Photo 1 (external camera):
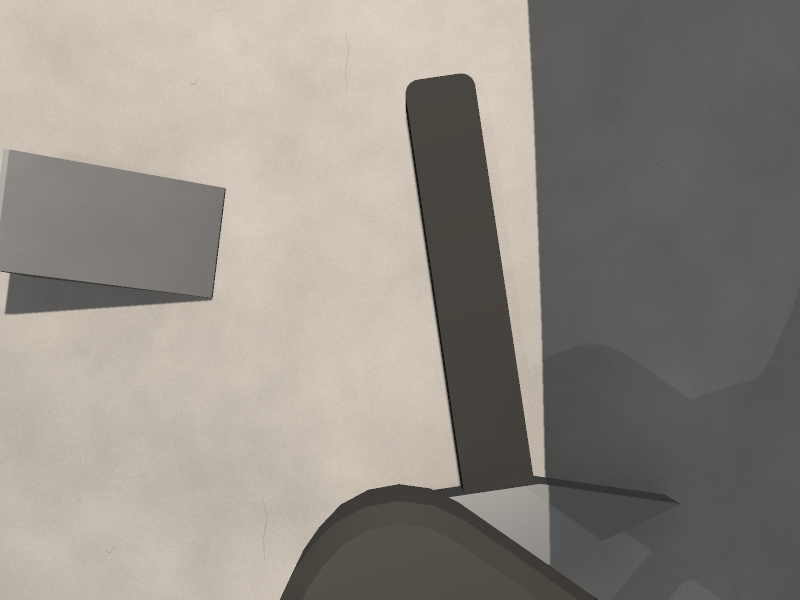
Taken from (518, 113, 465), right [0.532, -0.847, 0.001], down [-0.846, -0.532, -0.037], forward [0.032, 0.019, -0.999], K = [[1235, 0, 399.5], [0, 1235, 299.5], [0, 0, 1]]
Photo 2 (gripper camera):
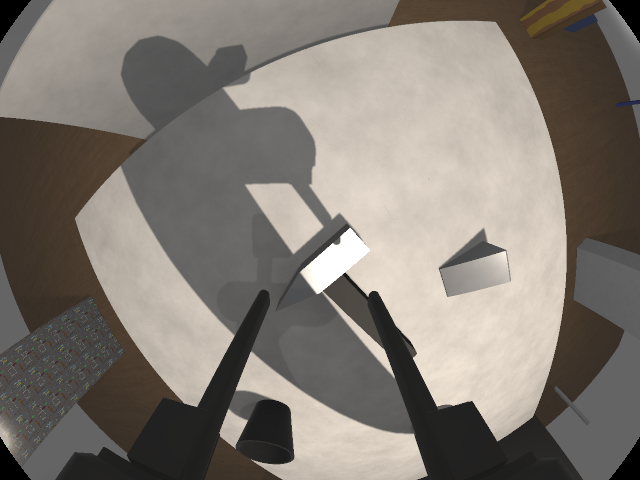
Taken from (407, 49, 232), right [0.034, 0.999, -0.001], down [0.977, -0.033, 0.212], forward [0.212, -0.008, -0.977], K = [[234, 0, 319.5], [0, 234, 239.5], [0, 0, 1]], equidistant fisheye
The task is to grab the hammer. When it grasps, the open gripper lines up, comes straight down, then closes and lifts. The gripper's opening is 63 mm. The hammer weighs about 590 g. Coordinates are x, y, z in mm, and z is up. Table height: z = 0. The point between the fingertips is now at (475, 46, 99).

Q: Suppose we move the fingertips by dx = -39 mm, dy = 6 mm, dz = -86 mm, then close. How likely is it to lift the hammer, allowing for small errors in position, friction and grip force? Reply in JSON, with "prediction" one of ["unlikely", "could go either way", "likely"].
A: {"prediction": "unlikely"}

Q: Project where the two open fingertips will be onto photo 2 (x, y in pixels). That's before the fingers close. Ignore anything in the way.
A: (291, 220) and (357, 221)

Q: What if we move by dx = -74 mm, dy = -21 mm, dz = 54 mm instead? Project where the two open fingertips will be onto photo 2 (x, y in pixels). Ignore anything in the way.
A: (176, 182) and (341, 176)

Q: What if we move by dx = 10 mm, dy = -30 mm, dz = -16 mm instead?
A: (236, 301) and (321, 304)

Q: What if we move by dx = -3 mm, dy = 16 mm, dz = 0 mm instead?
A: (294, 294) and (392, 293)

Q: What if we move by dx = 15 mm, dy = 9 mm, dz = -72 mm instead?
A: (295, 278) and (361, 279)

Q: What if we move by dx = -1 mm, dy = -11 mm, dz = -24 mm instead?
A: (261, 283) and (346, 285)

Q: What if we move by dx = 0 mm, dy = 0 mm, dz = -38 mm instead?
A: (279, 277) and (358, 278)

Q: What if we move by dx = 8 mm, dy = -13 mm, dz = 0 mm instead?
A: (252, 309) and (347, 311)

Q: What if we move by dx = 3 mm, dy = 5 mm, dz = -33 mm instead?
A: (285, 282) and (366, 283)
